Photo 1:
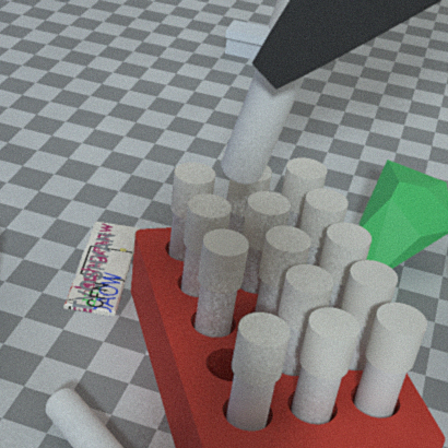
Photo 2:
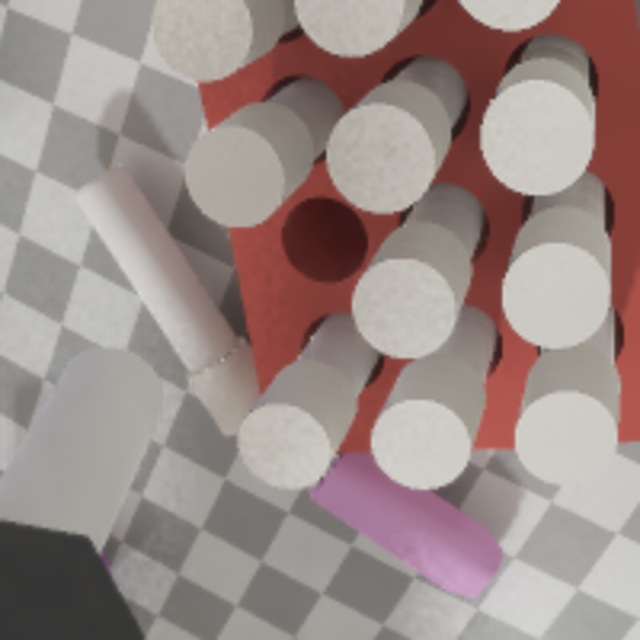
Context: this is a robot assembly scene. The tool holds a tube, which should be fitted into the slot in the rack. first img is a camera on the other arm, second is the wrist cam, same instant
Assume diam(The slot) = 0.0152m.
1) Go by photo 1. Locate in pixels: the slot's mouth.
[229, 364]

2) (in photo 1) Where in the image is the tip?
[240, 170]

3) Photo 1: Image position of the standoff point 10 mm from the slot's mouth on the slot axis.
[233, 341]

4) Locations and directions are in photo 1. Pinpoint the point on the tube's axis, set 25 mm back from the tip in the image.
[270, 97]

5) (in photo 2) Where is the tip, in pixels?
[115, 386]

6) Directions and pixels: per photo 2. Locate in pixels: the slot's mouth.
[324, 240]

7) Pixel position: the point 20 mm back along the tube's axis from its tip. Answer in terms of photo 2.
[56, 502]

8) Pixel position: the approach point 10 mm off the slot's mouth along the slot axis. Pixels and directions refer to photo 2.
[307, 261]

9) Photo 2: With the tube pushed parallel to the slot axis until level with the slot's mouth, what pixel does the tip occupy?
[294, 205]

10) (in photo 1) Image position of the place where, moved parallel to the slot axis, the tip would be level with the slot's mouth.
[211, 351]

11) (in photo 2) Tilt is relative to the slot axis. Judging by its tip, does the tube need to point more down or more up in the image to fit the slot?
down

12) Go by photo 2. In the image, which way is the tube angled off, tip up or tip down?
Tip up

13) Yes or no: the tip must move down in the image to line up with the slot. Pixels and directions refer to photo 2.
yes

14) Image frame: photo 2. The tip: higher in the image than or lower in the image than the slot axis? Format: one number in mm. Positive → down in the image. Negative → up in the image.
-5.0

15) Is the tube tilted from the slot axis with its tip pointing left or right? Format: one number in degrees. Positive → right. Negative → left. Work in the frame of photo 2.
-10

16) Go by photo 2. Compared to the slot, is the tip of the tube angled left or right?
Left.

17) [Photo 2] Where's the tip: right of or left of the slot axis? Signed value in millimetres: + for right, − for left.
-5.9

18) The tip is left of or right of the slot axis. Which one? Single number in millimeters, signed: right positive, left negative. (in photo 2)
-5.9
